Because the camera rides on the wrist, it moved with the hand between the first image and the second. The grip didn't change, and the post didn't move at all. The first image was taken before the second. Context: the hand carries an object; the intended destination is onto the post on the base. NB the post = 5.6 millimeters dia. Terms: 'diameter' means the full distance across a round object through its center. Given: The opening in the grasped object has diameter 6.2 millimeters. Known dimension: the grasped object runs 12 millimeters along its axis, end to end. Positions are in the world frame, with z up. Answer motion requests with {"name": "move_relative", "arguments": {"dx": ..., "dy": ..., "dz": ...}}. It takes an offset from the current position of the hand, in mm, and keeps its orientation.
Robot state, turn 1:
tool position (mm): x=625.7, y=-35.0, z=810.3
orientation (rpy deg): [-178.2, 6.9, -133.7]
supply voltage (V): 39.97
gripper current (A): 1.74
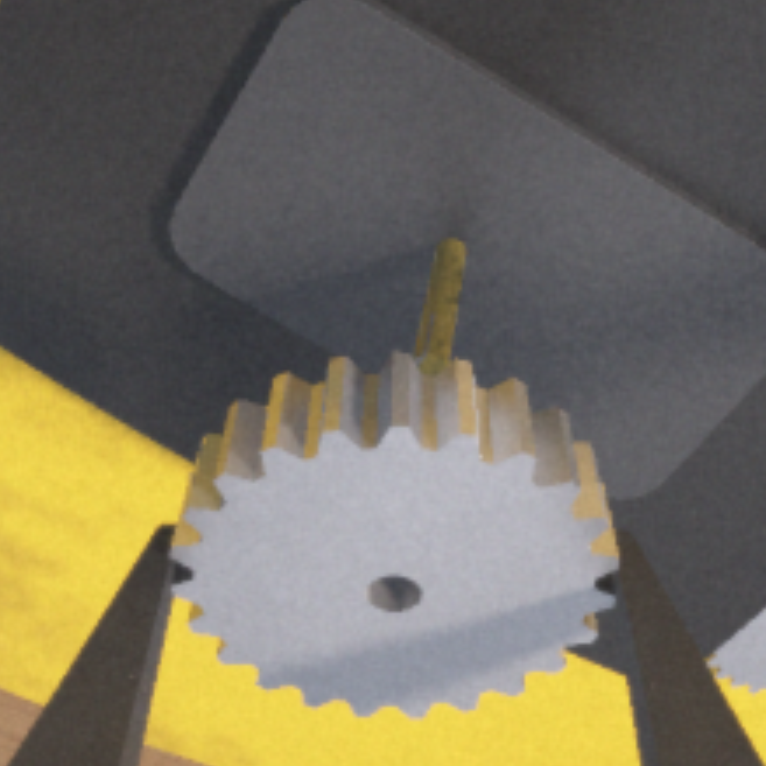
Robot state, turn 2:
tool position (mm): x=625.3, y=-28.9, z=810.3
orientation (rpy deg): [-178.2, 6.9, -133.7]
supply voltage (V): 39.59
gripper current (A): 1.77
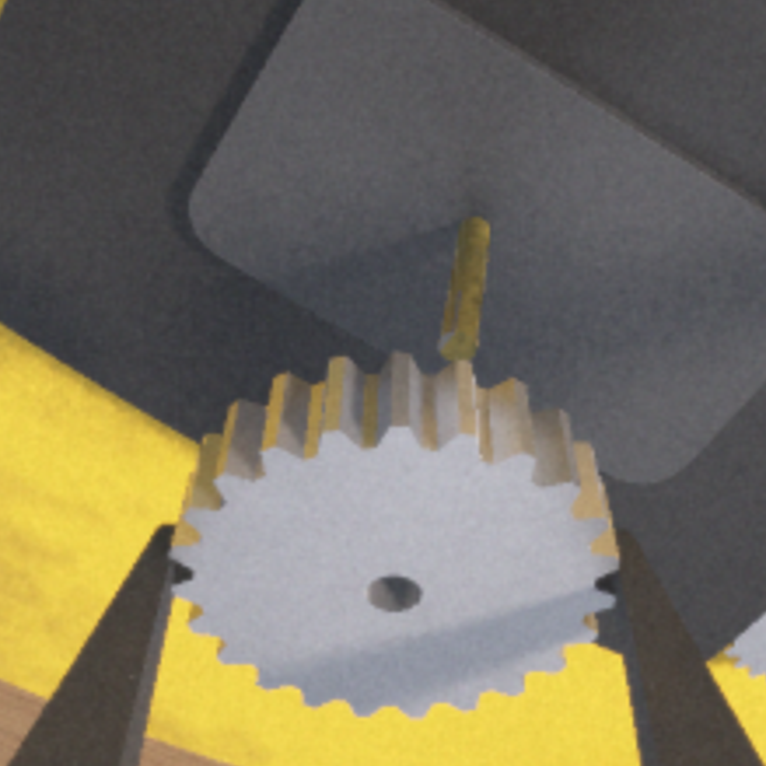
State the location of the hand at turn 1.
x=625.7, y=-35.0, z=810.3
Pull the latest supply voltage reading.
39.59 V
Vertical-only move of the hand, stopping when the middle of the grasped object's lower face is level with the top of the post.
{"name": "move_relative", "arguments": {"dx": 0.0, "dy": 0.0, "dz": -38.4}}
